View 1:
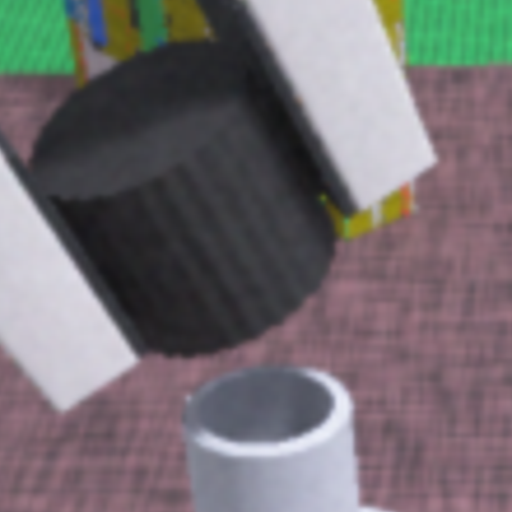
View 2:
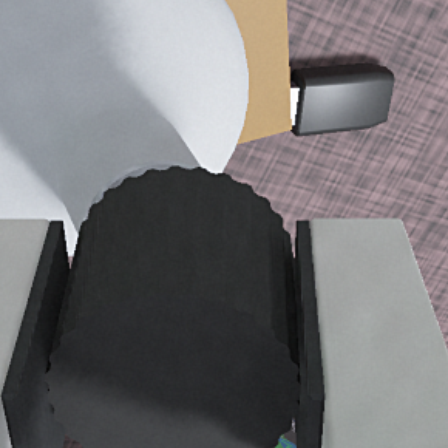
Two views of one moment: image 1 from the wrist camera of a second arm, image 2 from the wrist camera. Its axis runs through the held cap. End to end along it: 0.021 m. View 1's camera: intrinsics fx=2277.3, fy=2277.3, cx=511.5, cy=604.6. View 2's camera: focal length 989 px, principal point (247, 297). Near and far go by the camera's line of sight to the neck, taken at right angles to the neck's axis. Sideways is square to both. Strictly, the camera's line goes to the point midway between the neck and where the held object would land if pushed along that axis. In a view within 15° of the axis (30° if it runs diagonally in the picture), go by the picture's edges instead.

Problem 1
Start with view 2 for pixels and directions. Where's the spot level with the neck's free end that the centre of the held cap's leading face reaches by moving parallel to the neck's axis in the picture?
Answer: (148, 196)
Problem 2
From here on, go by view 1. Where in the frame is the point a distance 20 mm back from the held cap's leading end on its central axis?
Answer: (139, 122)
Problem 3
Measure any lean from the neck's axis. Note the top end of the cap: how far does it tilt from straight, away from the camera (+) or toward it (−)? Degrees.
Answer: -6°
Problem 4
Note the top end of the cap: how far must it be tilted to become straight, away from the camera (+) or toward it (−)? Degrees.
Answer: 6°
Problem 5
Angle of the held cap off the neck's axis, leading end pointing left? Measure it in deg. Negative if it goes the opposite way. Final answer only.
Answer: -21
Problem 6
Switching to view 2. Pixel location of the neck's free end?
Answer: (154, 225)
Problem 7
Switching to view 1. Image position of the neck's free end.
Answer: (266, 407)
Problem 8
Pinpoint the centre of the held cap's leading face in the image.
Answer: (233, 277)
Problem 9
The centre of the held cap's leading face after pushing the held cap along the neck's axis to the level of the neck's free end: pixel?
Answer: (246, 389)
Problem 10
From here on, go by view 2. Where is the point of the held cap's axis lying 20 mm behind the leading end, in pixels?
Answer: (174, 388)
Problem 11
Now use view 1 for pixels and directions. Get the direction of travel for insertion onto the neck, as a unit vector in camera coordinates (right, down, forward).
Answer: [0.03, 0.79, 0.61]
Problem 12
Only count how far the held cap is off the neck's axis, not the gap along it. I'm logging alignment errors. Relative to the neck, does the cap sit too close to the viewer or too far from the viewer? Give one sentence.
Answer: It sits too far from the viewer.
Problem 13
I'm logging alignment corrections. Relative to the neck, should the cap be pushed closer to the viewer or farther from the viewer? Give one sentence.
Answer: It should be pushed closer to the viewer.
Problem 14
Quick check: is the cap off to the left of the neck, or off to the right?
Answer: It's off to the left.
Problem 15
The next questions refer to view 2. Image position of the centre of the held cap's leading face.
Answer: (185, 259)
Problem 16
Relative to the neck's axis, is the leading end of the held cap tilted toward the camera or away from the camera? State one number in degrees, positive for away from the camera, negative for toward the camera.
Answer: 9
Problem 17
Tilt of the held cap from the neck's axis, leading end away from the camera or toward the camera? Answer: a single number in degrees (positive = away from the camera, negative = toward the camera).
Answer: 9
